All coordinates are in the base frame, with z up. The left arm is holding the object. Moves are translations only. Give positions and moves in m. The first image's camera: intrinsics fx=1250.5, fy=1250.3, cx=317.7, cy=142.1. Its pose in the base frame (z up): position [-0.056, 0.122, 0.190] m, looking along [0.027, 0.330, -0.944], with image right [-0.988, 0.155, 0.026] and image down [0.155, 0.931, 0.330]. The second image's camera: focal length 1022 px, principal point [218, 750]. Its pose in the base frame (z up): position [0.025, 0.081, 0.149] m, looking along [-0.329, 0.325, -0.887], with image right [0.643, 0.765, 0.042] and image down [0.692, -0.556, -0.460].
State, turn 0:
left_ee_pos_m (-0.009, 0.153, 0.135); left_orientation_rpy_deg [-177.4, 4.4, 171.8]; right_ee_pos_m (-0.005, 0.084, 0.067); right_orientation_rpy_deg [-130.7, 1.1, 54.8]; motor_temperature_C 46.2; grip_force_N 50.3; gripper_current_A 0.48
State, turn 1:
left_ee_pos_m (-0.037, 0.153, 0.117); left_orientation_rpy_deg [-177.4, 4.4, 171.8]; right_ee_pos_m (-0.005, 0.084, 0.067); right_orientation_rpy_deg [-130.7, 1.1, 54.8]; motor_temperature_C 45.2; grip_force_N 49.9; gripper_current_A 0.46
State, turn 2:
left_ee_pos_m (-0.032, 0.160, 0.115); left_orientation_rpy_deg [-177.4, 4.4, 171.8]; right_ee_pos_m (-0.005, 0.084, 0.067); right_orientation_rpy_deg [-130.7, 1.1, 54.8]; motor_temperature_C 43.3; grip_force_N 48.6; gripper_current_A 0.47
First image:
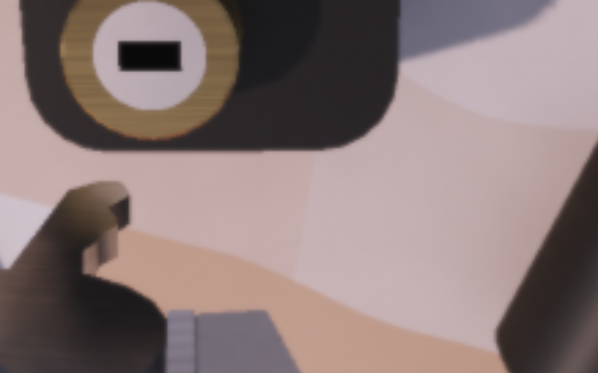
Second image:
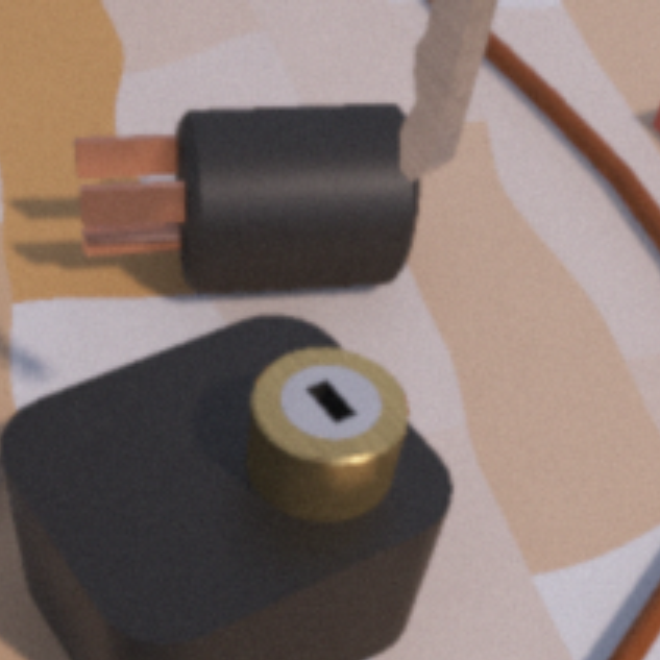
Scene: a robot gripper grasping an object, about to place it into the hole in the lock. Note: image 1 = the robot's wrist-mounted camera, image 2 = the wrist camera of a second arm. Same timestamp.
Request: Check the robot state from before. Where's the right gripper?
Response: (-0.005, 0.084, 0.067)
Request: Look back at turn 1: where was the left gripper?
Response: (-0.037, 0.153, 0.117)
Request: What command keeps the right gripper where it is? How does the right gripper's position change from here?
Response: (0.000, 0.000, 0.000)
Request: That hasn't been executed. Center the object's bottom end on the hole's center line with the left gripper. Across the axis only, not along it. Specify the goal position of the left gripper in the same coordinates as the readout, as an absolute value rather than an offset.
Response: (-0.034, 0.155, 0.115)
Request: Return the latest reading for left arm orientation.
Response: [-177.4, 4.4, 171.8]
